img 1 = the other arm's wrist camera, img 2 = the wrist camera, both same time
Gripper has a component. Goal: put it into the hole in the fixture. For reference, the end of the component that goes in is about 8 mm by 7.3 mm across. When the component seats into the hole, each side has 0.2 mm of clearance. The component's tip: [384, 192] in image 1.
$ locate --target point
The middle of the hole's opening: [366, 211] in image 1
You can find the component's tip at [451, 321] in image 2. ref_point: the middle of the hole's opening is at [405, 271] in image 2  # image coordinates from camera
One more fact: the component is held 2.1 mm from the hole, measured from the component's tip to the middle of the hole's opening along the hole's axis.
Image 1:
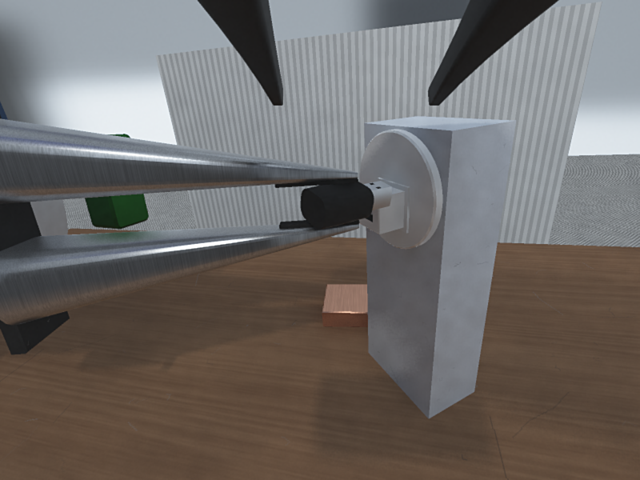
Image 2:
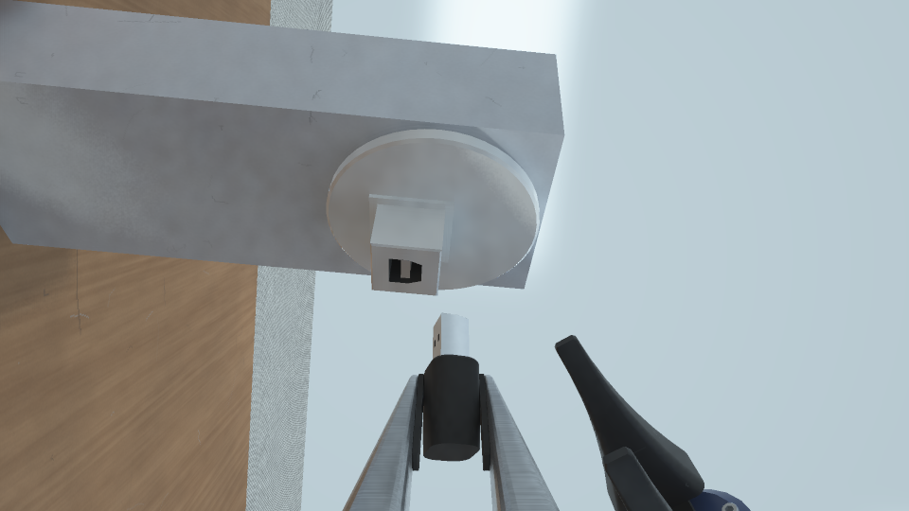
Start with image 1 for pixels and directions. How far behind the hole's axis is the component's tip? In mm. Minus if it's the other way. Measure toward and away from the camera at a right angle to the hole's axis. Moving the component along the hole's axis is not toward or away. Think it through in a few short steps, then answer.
Image 1: tip at [384, 192], hole at [366, 211]
Image 2: tip at [451, 321], hole at [405, 271]
Let g be the gap along the axis, d the offset away from image 1's camera, and s the offset downward in image 1
s ≈ -5.4 mm
In image 1 it looks -7.9 mm out along the axis: 0.85 g + 0.52 d + 0.01 s = -7.9
In image 2 it looks 10.7 mm out along the axis: 0.77 g - 0.57 d + 0.28 s = 10.7
Solving: g = 2.1 mm, d = -18.6 mm
So: -18.6
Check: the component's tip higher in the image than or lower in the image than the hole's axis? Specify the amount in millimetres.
Higher, 5.4 mm
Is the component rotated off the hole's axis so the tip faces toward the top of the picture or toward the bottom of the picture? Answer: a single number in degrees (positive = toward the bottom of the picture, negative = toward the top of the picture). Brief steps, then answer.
Tip at [384, 192]
30 mm back along its center line: [318, 207]
If it were straight, that would be at [311, 209]
The difference has a component of 0.1 px toward the top of the picture
At about 3.04 px/mm, that's 0.1 / 3.04 = 0.0 mm
Its rear end leans asin(0.0 / 30) = 0° that way
So: 0
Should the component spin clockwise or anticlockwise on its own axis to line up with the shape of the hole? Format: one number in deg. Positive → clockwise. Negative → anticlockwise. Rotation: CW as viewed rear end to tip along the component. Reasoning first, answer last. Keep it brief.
Across its tip, its midline runs from [382, 201] to [386, 183]
Matched to the hole, that would run from [384, 202] to [385, 182]
So it's rolled about 12° clockwise
So: -12
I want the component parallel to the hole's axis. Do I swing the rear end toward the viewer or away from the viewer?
Away
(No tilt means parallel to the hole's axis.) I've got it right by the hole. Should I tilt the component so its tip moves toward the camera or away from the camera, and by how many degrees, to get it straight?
Tip toward the camera, 9°
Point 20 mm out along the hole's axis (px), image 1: [325, 221]
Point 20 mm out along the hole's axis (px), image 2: [395, 344]
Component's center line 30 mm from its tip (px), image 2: [451, 441]
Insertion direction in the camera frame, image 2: [0.05, -0.75, 0.66]
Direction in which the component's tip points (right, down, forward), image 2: [0.00, -0.84, 0.54]
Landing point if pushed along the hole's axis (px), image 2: [451, 314]
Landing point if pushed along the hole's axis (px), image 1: [389, 191]
